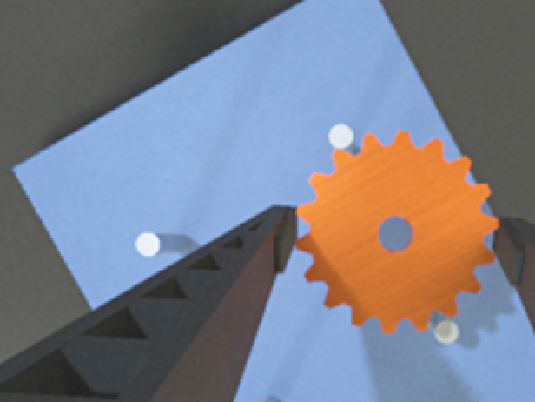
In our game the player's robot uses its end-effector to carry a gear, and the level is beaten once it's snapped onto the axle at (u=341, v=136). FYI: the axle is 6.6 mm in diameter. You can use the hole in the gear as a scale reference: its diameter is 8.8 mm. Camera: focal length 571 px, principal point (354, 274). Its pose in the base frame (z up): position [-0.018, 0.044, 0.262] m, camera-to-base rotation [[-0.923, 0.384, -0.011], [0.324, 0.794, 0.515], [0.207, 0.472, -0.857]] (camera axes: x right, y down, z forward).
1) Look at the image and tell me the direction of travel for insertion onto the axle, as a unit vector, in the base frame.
[-0.06, 0.47, -0.88]
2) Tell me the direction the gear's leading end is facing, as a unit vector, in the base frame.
[-0.08, 0.43, -0.90]
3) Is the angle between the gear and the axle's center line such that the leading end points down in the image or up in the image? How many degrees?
up, 3°
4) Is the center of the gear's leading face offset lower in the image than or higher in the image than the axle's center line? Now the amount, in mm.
lower, 27.2 mm
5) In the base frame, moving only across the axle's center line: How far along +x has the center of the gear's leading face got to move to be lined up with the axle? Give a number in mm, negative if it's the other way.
+3.0
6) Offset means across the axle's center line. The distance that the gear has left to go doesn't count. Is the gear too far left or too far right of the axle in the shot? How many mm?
Right, 14.5 mm
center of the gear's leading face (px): (394, 232)
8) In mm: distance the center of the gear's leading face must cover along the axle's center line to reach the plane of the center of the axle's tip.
Can't tell exactly when looking along the axis: roughly 0 to 18 mm. A look from the side would settle it.
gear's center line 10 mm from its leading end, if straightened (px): (395, 232)
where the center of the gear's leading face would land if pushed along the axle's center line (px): (392, 233)
